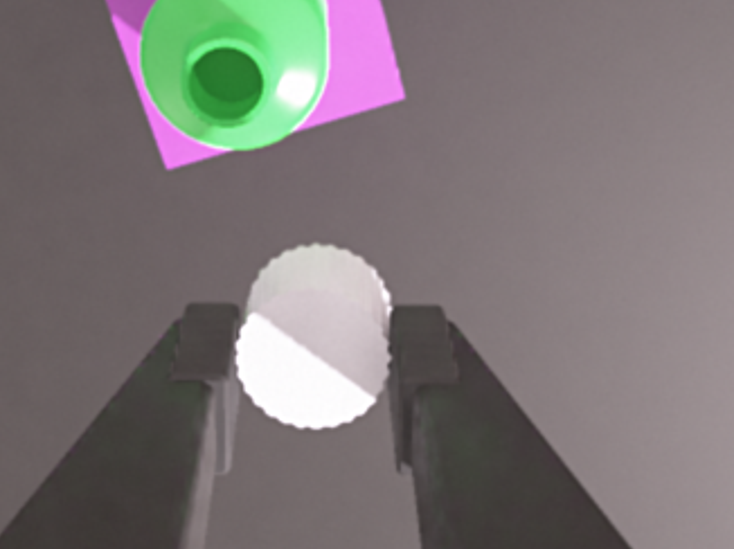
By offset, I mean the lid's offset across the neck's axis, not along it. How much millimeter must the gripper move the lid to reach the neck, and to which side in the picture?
15 mm to the left

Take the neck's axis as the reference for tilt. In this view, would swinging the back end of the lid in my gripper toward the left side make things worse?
Yes

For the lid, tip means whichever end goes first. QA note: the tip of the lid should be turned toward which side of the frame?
Left

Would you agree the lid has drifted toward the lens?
No

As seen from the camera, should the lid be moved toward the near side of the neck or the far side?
near

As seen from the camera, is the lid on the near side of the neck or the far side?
far
